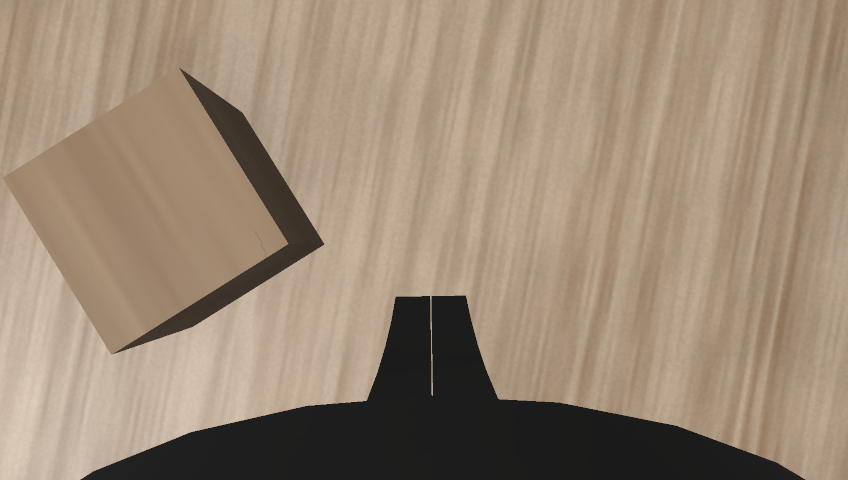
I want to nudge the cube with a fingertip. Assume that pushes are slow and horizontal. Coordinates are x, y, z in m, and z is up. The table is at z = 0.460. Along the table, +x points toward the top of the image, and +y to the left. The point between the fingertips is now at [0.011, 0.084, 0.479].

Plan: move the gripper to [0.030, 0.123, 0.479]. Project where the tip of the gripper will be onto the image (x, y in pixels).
[211, 214]

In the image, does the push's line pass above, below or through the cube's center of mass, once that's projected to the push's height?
Above it

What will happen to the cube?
It slides, and turns counterclockwise by about 20° (seen from above).
